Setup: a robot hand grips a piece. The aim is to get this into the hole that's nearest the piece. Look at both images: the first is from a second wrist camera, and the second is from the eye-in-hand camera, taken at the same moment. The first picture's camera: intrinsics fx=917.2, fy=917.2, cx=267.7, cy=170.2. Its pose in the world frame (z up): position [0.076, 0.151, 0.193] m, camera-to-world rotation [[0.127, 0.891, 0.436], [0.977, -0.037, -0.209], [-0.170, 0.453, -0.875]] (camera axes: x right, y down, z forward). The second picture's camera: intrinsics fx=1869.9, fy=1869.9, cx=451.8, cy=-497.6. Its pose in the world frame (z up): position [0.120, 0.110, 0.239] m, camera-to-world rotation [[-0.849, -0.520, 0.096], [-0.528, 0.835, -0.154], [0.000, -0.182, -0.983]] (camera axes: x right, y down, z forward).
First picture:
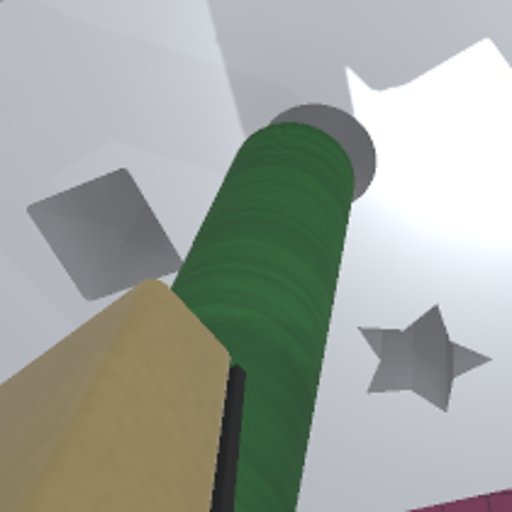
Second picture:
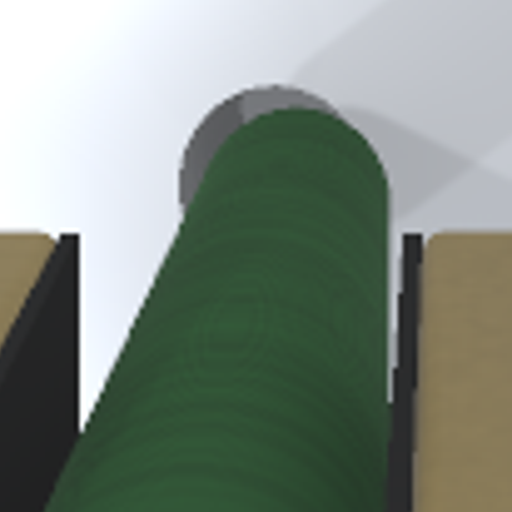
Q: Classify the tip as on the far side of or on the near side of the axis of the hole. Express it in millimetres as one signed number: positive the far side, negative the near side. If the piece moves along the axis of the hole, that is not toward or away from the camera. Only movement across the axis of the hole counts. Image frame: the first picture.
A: -1.3
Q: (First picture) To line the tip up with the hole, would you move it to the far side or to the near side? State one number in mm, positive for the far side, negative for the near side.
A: 1.3
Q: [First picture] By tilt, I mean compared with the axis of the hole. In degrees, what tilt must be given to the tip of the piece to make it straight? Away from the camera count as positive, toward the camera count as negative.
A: -3°
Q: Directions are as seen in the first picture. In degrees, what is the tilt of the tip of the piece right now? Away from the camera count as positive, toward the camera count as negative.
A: +3°
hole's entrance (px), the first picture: [316, 159]
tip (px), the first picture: [292, 179]
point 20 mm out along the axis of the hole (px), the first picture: [288, 259]
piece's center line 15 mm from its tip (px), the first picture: [268, 254]
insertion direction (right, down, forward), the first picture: [0.17, -0.45, 0.88]
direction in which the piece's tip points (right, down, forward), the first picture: [0.16, -0.41, 0.90]
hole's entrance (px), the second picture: [272, 183]
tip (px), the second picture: [294, 207]
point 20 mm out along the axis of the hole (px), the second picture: [239, 244]
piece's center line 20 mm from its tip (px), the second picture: [275, 292]
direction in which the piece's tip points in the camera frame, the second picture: [-0.03, 0.15, 0.99]
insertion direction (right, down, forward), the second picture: [0.00, 0.18, 0.98]
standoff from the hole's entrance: 8.3 mm
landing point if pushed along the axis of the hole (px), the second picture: [305, 183]
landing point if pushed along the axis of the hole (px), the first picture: [304, 143]
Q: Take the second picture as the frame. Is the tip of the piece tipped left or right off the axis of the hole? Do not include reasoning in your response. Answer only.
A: left
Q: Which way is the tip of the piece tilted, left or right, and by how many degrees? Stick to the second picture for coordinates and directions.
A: Left, 2 degrees
